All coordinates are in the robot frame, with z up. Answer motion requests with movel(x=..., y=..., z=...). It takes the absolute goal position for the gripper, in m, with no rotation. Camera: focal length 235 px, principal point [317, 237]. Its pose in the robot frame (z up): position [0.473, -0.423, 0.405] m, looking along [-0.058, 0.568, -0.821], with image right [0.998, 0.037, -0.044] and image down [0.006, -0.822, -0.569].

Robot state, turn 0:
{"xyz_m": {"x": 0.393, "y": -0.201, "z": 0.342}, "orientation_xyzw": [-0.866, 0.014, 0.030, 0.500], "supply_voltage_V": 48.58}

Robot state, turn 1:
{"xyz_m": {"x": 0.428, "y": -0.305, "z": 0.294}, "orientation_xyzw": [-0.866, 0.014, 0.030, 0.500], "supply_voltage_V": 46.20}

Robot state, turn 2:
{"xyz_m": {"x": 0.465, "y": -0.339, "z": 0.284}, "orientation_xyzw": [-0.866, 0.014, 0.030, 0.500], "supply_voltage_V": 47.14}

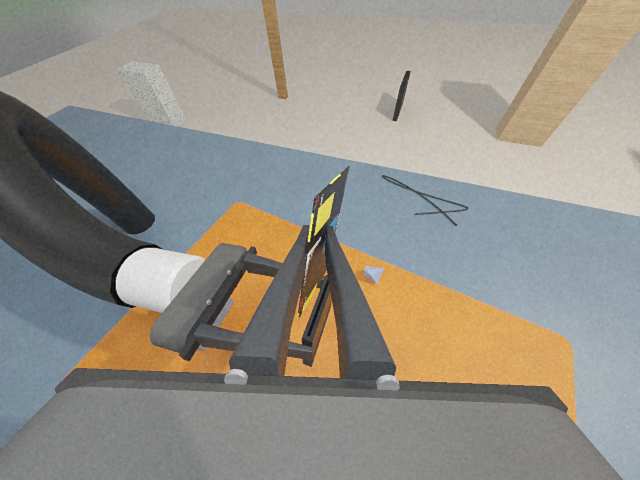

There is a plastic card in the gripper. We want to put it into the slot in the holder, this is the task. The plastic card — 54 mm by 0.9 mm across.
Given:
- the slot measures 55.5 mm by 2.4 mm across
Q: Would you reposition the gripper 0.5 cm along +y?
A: movel(x=0.465, y=-0.334, z=0.284)

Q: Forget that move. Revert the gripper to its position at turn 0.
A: movel(x=0.393, y=-0.201, z=0.342)

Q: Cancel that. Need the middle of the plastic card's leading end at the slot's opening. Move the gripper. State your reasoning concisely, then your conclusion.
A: Now at {"x": 0.465, "y": -0.339, "z": 0.284}
Move by {"x": 0.003, "y": 0.000, "z": -0.026}
x: 0.465 + 0.003 = 0.468
y: -0.339 + 0.000 = -0.339
z: 0.284 - 0.026 = 0.258
Answer: movel(x=0.468, y=-0.339, z=0.258)
